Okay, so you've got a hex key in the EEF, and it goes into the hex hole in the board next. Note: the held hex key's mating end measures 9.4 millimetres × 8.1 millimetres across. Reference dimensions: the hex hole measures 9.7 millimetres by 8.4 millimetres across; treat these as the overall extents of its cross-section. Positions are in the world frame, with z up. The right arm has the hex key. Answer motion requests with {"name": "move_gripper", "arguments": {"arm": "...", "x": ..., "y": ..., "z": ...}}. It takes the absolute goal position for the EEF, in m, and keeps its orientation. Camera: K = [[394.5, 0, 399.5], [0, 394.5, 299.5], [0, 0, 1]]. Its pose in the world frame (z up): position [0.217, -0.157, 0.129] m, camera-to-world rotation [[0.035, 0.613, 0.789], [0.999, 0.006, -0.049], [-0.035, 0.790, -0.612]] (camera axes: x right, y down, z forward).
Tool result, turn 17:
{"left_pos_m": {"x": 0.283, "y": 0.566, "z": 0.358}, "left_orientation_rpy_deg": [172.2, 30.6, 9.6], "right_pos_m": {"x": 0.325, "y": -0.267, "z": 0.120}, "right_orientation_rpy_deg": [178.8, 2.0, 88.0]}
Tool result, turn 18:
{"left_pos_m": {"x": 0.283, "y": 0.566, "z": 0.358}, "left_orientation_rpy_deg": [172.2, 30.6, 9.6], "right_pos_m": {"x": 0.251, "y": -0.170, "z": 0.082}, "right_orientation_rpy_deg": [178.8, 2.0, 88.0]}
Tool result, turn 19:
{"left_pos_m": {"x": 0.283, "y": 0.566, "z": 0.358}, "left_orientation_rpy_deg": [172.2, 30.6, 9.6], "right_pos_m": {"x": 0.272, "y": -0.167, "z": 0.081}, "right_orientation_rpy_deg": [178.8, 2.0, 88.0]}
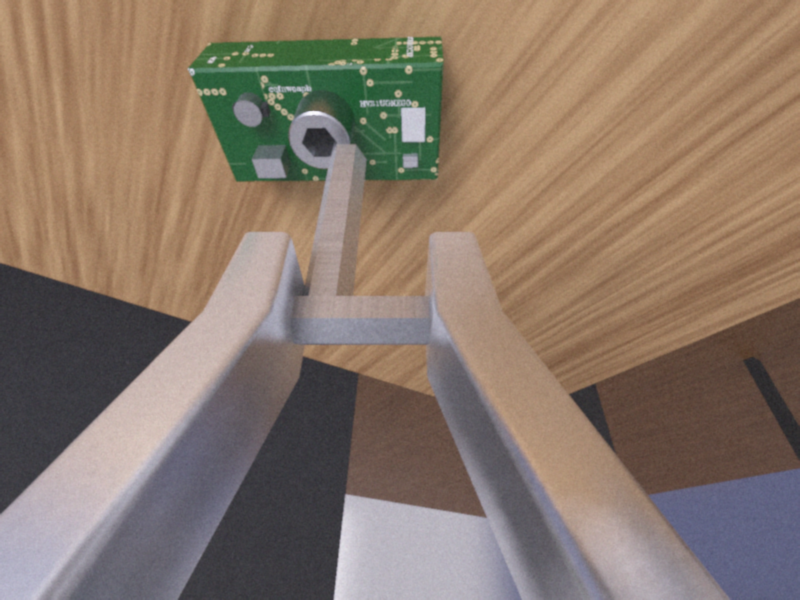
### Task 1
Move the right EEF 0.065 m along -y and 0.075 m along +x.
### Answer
{"name": "move_gripper", "arguments": {"arm": "right", "x": 0.347, "y": -0.232, "z": 0.081}}
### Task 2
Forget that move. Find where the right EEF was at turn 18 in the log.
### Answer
{"x": 0.251, "y": -0.170, "z": 0.082}
